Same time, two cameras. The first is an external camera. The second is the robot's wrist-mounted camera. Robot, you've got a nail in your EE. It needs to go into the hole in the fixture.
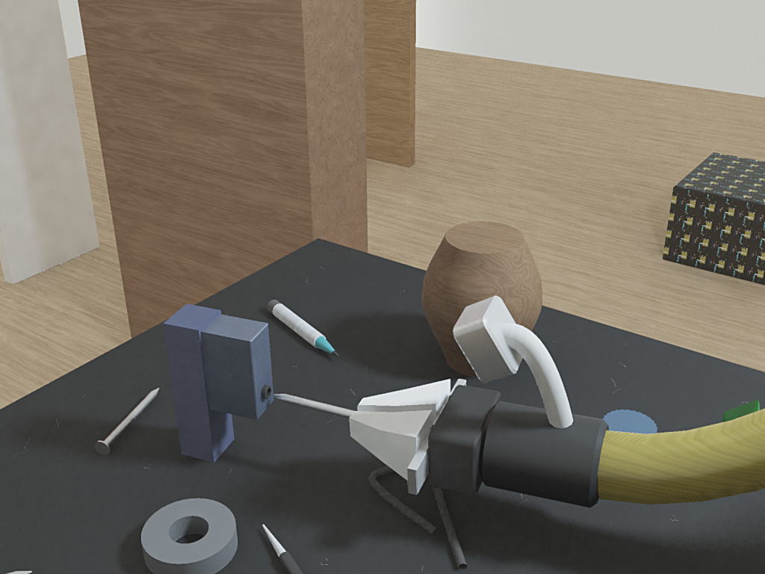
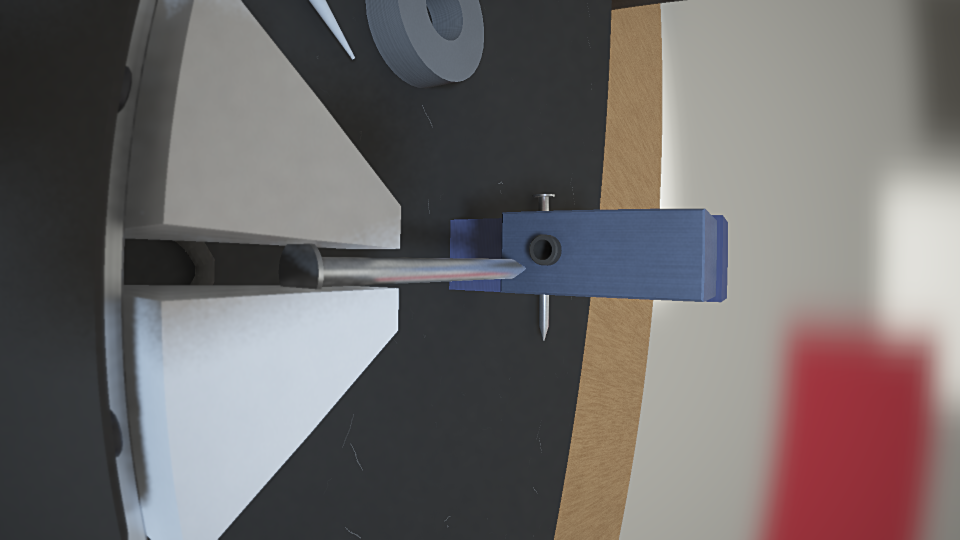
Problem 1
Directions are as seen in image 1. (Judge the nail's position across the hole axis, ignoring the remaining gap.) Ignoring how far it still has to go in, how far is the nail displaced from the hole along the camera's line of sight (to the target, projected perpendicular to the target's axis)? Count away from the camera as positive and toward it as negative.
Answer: +8 mm
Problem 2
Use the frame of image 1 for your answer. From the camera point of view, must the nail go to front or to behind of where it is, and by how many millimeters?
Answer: To front, 8 mm
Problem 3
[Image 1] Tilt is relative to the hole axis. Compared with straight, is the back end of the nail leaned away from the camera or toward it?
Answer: Away from the camera
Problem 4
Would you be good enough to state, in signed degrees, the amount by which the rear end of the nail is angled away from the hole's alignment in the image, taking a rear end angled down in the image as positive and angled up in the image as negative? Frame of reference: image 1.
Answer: +2°
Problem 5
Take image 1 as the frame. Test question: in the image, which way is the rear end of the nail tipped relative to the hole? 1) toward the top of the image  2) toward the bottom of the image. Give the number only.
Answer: 2
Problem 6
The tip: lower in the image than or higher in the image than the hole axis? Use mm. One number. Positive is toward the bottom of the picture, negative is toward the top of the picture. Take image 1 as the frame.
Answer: 1
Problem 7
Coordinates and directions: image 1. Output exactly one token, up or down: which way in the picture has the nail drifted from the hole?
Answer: down
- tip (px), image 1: (273, 395)
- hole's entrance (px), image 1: (268, 392)
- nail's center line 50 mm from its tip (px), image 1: (342, 412)
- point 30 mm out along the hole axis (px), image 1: (309, 401)
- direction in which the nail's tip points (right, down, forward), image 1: [-0.94, -0.19, 0.29]
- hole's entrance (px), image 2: (542, 249)
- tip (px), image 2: (524, 268)
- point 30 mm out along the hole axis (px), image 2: (489, 245)
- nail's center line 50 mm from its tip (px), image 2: (408, 270)
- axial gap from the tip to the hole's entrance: 0 mm
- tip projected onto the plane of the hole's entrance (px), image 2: (524, 268)
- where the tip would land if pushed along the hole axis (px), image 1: (272, 394)
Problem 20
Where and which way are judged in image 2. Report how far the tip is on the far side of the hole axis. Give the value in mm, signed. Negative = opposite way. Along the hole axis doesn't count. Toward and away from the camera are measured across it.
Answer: 5
